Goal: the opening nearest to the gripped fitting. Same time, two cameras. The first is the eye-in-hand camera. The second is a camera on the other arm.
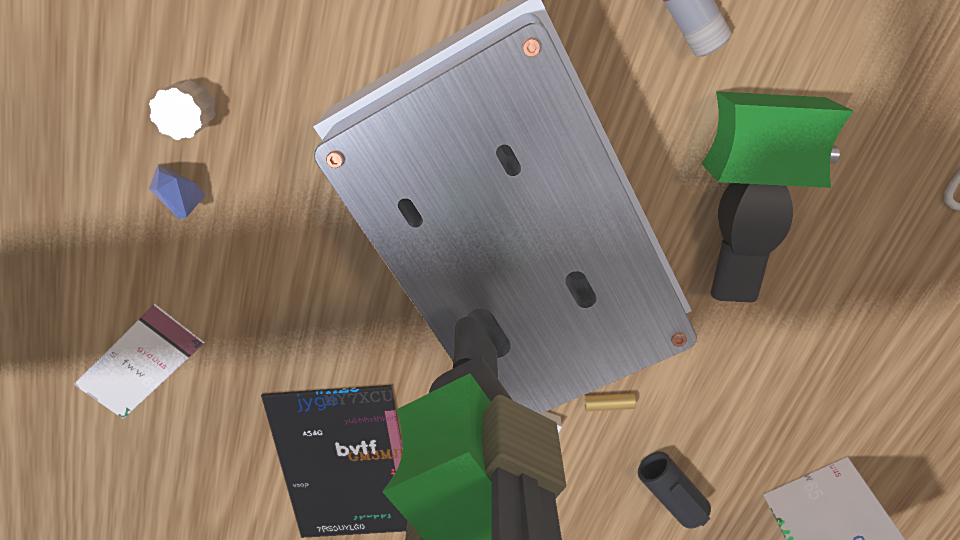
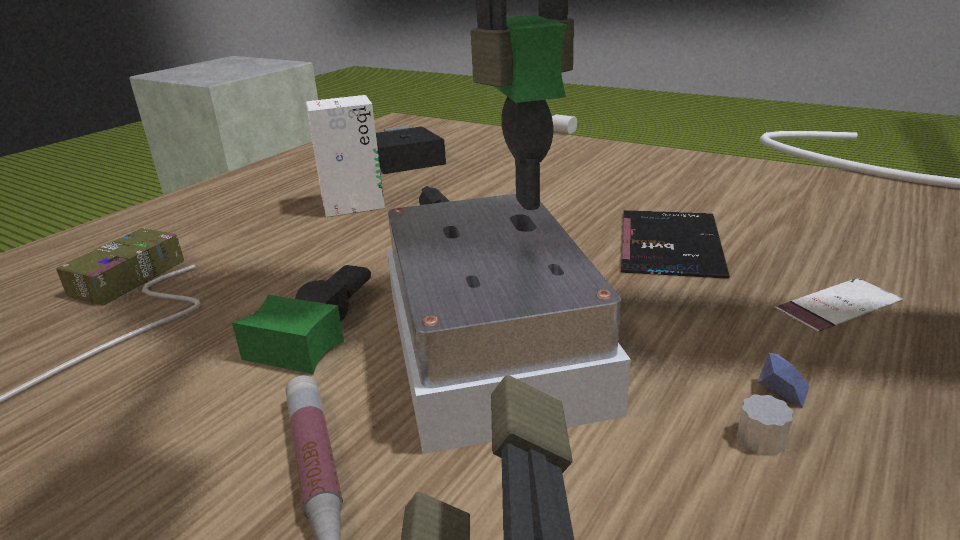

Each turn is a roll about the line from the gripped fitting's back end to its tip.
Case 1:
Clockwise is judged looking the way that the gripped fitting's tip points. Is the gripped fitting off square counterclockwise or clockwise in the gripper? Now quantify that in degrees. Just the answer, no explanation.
28° clockwise

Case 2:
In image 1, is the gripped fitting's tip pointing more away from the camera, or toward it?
away

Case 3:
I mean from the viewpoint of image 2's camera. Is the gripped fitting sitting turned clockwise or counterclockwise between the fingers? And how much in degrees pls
28° clockwise

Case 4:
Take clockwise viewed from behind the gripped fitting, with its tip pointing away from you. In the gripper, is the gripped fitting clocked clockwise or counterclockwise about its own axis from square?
clockwise
